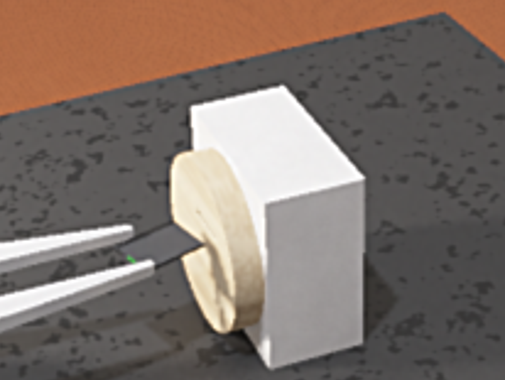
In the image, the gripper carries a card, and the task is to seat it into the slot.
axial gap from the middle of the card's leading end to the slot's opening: 8.2 mm
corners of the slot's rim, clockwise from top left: [196, 208], [216, 236], [216, 242], [197, 213]
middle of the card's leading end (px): [188, 233]
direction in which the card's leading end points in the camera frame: [0.80, -0.36, 0.48]
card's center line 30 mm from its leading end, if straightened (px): [124, 249]

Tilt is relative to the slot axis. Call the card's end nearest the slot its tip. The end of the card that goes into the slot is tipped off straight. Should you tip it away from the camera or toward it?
toward

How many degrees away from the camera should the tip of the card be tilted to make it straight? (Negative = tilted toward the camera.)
-13°
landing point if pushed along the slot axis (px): [206, 228]
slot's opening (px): [206, 224]
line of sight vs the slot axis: 75°

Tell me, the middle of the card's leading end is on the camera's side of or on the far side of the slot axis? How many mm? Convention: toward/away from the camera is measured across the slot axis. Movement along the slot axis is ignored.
Unclear from this view: somewhere between 6.0 mm to the camera's side and 12.0 mm to the far side. A closer look or another angle would help.

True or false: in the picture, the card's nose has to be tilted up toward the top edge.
False

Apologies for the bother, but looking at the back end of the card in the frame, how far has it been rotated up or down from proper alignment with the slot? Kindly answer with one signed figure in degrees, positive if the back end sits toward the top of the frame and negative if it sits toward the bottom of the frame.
-9°
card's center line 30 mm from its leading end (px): [132, 258]
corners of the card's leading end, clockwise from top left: [173, 219], [204, 243], [205, 247], [173, 223]
